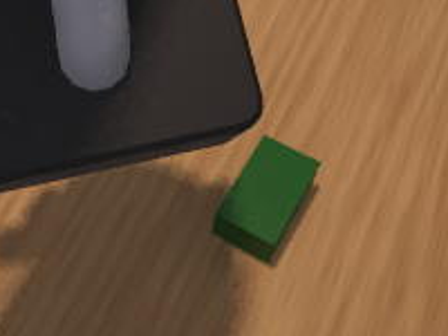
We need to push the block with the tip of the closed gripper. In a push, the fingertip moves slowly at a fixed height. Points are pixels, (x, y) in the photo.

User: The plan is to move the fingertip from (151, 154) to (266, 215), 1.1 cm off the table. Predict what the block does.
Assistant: It slides, and turns counterclockwise by about 45° (seen from above).
